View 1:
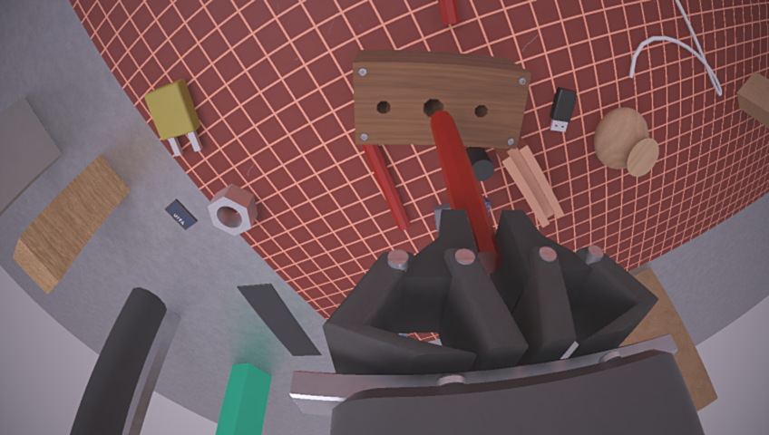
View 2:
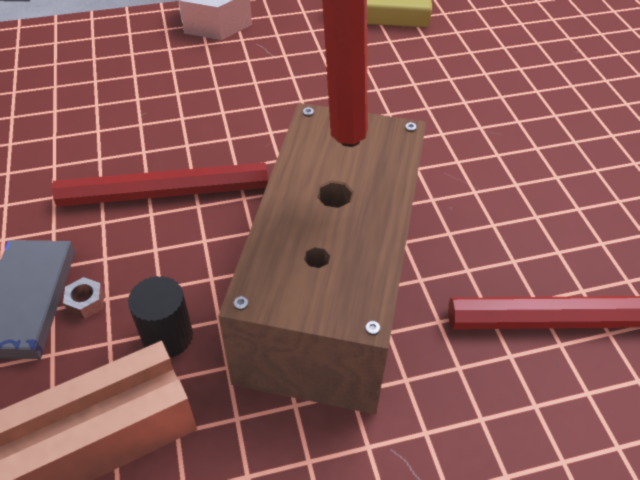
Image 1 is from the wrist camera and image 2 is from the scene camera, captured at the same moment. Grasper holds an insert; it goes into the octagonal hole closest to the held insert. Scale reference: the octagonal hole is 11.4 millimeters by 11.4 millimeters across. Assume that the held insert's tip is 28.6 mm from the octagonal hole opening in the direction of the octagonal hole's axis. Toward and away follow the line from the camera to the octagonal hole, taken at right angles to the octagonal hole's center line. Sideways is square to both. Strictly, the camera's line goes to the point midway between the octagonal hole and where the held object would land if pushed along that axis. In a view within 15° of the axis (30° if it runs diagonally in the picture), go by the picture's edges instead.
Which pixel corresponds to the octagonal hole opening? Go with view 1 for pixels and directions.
(433, 108)
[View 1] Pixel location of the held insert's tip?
(441, 120)
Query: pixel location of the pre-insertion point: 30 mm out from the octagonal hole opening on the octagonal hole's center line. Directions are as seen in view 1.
(441, 128)
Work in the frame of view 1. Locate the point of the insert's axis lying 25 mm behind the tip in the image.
(449, 146)
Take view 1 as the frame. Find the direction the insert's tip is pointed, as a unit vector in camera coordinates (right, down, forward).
[0.00, -0.69, 0.73]
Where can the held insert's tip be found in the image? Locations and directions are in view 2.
(349, 132)
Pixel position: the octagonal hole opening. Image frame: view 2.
(334, 193)
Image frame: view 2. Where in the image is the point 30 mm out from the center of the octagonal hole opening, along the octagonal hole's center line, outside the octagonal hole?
(337, 127)
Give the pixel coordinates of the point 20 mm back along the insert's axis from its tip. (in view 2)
(347, 78)
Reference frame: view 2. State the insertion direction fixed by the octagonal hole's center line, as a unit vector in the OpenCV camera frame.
[-0.02, 0.64, 0.77]
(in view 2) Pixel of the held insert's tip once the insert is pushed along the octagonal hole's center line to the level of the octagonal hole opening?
(345, 195)
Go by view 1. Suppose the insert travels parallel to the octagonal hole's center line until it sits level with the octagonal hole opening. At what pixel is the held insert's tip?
(433, 102)
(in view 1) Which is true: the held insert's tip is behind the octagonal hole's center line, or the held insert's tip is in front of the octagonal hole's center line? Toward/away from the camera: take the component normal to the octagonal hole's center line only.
In front
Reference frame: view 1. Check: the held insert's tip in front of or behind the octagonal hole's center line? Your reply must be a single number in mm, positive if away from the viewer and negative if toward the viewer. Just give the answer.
-3.4
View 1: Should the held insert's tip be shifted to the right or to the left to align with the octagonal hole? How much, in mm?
1.5 mm left
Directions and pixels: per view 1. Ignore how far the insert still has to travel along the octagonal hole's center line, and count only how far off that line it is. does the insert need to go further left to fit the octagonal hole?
yes
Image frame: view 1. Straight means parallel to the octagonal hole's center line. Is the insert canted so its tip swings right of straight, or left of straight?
Right
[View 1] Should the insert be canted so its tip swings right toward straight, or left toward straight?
Left
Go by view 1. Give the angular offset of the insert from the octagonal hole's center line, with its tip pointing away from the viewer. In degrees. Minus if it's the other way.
-4.1
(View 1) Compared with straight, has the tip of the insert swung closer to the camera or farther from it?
closer
